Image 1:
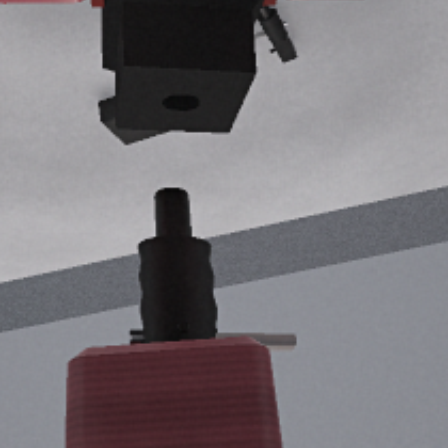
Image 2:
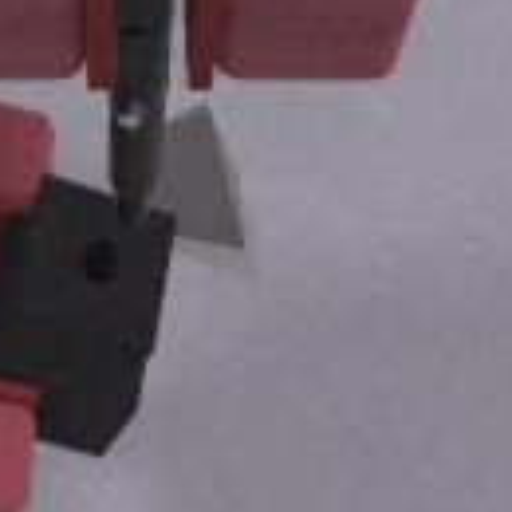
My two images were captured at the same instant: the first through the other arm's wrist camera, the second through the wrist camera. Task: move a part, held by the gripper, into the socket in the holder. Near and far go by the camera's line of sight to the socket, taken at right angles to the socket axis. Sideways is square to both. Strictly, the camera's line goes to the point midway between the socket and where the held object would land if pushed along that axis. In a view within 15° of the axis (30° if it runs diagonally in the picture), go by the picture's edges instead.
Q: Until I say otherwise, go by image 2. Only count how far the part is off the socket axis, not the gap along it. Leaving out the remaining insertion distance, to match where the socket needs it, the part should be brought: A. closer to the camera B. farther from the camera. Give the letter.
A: B
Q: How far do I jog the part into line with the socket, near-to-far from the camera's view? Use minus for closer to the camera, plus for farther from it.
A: +1.4 mm
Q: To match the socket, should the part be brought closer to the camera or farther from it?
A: Farther
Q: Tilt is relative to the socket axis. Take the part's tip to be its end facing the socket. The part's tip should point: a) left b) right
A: a
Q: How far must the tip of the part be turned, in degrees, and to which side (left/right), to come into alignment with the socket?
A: 14 degrees, left
